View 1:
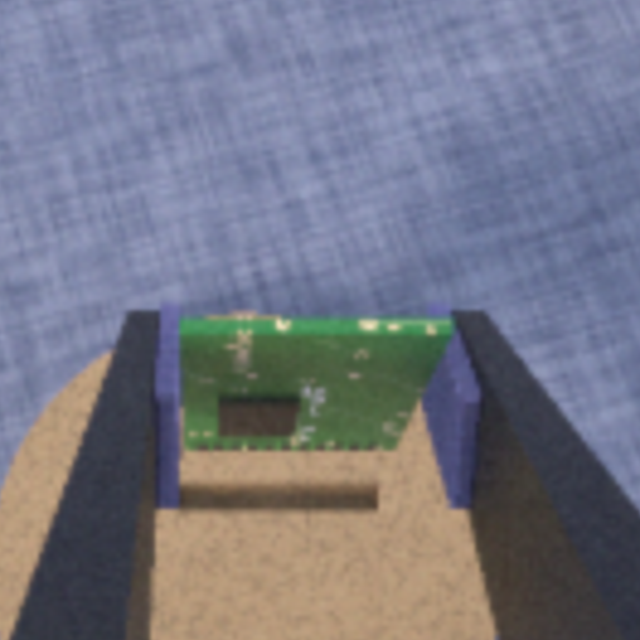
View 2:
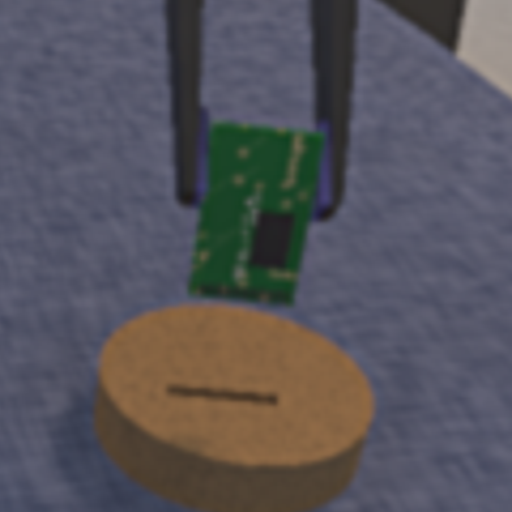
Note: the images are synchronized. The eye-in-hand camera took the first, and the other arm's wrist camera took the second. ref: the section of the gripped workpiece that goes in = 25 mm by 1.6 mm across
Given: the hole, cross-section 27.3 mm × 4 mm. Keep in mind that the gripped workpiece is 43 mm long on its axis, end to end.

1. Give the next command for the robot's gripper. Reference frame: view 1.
It's lined up and straight, so guide it straight in.
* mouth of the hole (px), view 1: (279, 497)
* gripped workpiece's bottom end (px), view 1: (290, 444)
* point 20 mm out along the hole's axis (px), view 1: (286, 462)
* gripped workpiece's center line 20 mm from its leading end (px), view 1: (300, 397)
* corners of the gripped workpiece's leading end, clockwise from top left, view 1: (185, 438), (394, 438), (394, 451), (185, 451)
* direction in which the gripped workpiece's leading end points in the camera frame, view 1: [0.00, 0.36, 0.93]
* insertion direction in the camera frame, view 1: [0.00, 0.36, 0.93]
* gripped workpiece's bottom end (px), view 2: (240, 300)
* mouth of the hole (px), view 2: (222, 394)
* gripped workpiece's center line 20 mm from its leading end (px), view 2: (253, 223)
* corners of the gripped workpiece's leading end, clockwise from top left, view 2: (186, 293), (292, 303), (292, 307), (187, 296)
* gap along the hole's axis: 0.0272 m
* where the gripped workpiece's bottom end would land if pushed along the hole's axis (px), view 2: (222, 396)
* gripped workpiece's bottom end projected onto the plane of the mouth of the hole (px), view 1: (279, 493)
